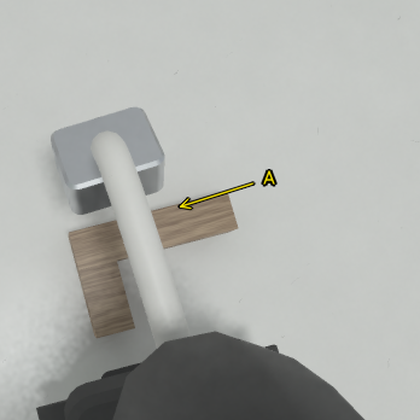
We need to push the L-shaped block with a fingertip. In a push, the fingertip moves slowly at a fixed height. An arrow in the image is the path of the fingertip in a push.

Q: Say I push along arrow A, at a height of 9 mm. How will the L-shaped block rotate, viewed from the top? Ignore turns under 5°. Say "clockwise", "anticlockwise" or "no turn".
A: anticlockwise

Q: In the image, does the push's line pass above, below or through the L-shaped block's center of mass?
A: Above it

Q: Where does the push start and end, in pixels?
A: From (253, 183) to (180, 206)
